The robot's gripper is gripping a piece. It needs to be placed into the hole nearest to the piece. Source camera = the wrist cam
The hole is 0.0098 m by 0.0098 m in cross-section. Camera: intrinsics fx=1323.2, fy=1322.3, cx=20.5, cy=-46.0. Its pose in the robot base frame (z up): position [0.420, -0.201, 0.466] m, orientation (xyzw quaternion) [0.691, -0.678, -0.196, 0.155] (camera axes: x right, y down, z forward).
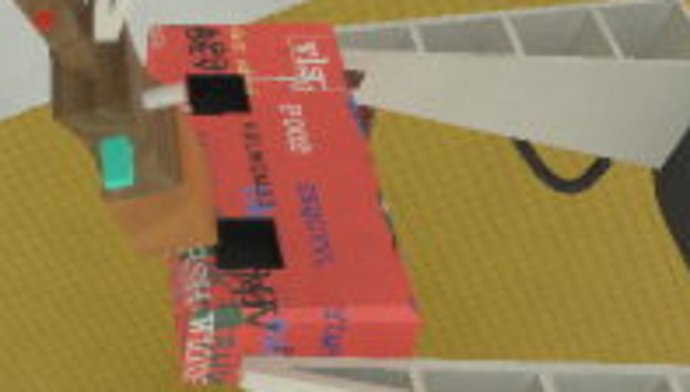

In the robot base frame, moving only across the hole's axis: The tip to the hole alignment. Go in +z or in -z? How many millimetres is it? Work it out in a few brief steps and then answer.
Move right ≈ 9.5 mm, along [-0.02, -0.99, 0.15]
Move away from the camera ≈ 4.5 mm, along [0.15, -0.15, -0.98]
z: 9.5 × 0.15 + 4.5 × -0.98 = -3.0 mm
Answer: 3.0 mm -z

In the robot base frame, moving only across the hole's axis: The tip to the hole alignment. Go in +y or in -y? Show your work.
Move right ≈ 9.5 mm, along [-0.02, -0.99, 0.15]
Move away from the camera ≈ 4.5 mm, along [0.15, -0.15, -0.98]
y: 9.5 × -0.99 + 4.5 × -0.15 = -10.1 mm
Answer: -y

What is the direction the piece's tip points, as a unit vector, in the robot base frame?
[-0.87, -0.33, -0.37]

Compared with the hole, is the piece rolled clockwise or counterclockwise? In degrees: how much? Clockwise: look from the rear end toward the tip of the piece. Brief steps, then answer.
Across its tip, its midline runs from [157, 228] to [211, 218]
Matched to the hole, that would run from [157, 229] to [211, 217]
So it's rolled about 2° clockwise
Answer: 2° clockwise

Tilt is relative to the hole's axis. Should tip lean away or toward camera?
toward

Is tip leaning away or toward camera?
away

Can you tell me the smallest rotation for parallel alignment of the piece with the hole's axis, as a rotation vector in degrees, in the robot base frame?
[3, 13, -19]

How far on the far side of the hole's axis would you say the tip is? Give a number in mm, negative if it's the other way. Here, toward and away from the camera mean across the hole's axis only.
-4.5

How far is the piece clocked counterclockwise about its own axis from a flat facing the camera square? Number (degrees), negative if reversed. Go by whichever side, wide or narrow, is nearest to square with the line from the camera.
-22
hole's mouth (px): [246, 242]
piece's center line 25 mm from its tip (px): [135, 140]
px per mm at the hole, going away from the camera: 5.0
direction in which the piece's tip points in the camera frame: [0.35, 0.60, 0.72]
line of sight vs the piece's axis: 31°
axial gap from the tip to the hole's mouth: 7.4 mm
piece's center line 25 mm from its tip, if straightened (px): [197, 101]
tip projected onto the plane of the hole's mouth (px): [181, 255]
